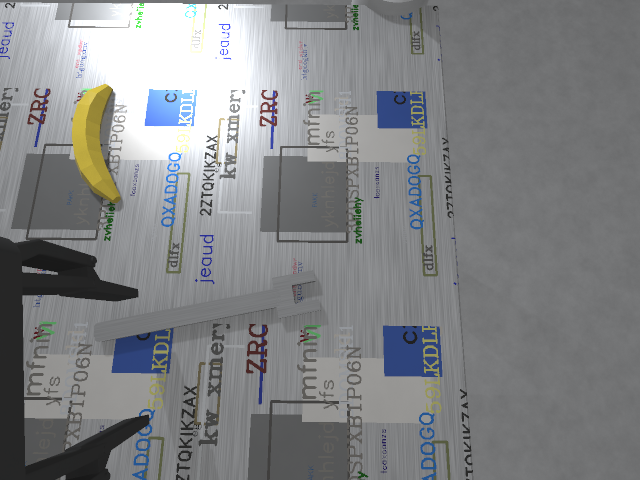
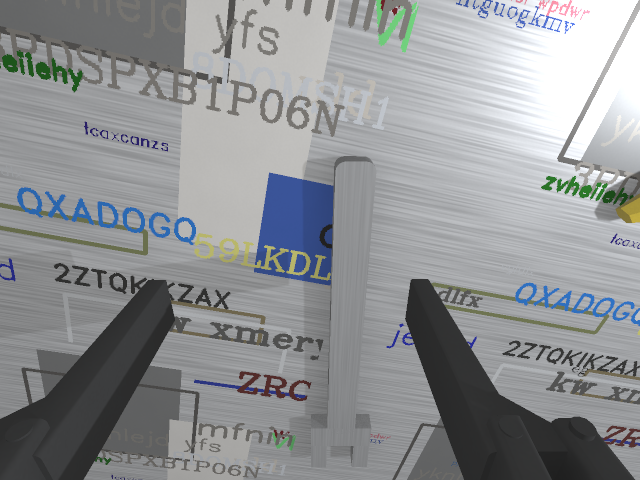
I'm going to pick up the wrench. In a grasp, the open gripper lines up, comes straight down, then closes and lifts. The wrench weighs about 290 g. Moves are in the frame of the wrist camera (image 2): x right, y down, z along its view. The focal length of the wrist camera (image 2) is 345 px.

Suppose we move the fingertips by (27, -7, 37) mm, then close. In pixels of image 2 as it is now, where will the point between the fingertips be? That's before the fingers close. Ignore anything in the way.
(352, 272)

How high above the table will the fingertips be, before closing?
3 mm

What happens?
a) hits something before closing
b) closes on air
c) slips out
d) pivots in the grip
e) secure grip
e
